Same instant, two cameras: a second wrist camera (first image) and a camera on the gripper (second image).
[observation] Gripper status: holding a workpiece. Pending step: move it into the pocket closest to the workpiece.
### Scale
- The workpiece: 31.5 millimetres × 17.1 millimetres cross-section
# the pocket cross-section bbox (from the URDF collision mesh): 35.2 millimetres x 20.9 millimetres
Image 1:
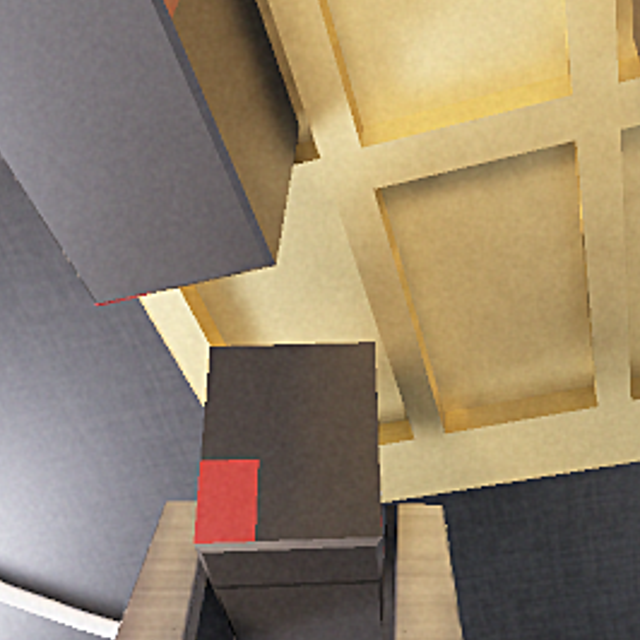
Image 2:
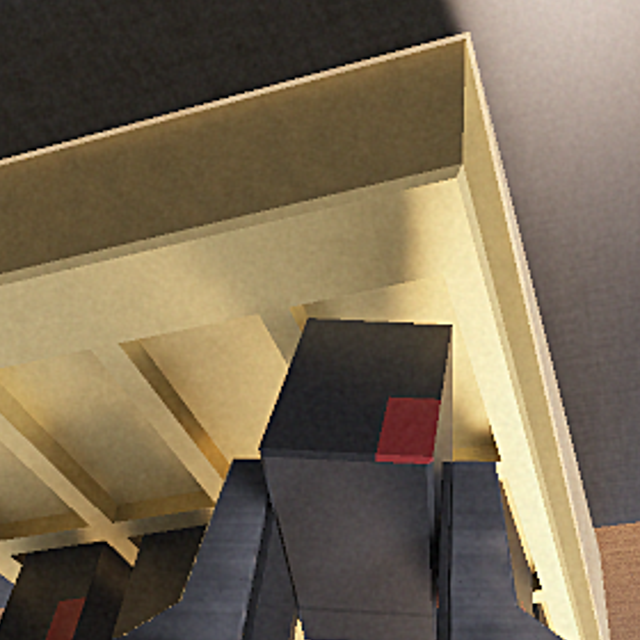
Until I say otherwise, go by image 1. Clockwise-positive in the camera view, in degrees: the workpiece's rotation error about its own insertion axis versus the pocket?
14°
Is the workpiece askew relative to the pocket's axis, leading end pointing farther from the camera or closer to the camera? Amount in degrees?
7° closer
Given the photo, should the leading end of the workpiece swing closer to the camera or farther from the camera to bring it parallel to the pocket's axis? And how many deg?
7° farther
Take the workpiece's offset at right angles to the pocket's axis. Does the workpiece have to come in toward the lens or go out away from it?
in
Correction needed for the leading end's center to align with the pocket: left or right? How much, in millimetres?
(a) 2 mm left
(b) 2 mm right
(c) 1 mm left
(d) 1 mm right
a
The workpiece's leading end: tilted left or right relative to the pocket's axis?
Left
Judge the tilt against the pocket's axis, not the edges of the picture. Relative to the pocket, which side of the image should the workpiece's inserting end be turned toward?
Right
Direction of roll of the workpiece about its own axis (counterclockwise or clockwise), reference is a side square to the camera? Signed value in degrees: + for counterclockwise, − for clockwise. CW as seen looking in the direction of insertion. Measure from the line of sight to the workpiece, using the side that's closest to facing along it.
6
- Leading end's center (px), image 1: [308, 436]
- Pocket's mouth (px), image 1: [299, 352]
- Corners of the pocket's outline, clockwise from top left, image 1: [153, 242], [334, 198], [414, 439], [274, 464]
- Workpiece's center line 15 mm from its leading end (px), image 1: [307, 542]
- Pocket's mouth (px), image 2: [406, 392]
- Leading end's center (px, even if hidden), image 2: [389, 425]
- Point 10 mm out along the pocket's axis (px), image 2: [402, 442]
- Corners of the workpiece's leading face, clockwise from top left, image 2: [314, 319], [447, 326], [449, 510], [341, 504]
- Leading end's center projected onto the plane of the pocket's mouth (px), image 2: [394, 370]
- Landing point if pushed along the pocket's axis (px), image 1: [314, 378]
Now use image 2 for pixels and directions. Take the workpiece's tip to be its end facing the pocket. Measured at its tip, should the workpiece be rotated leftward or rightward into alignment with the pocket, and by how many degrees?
Leftward, 4°
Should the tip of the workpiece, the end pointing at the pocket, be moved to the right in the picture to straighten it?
No
